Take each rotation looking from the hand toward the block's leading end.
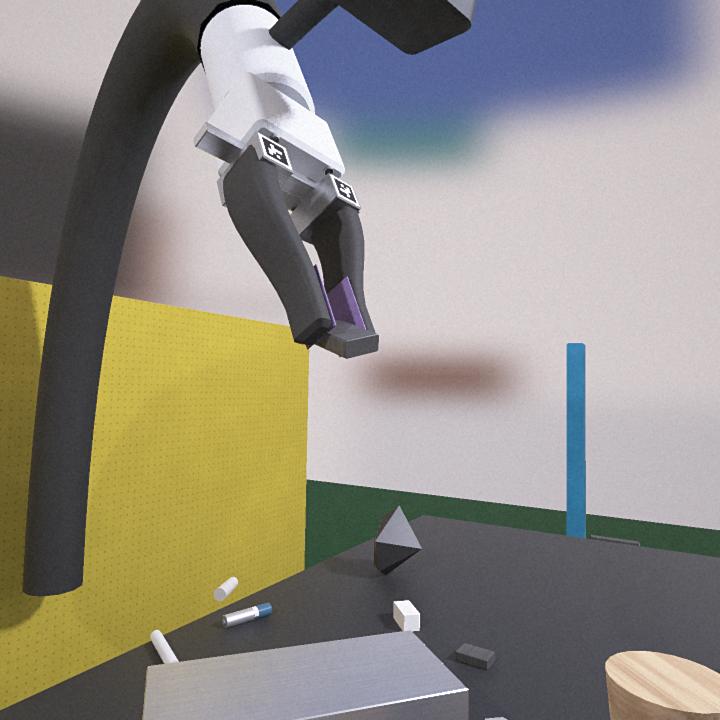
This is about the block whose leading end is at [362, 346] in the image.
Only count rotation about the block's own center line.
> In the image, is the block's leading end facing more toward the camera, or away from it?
Toward
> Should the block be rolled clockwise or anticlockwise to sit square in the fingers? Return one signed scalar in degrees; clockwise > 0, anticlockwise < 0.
-23
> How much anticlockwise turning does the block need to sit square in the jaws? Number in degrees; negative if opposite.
23
